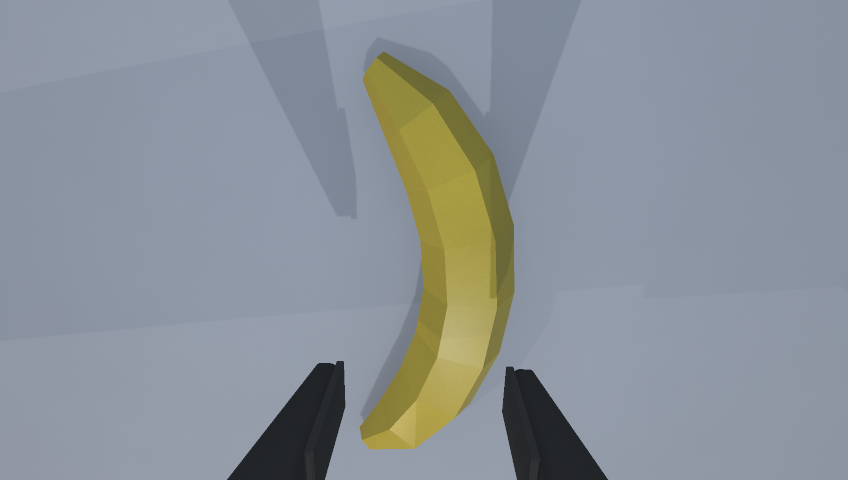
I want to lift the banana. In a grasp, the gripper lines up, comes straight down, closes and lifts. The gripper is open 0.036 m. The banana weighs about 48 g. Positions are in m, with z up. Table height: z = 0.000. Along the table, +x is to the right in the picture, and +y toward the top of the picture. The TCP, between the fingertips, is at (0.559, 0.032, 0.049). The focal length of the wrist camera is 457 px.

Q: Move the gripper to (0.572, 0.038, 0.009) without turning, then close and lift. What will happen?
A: It's held firmly, and lifts cleanly.
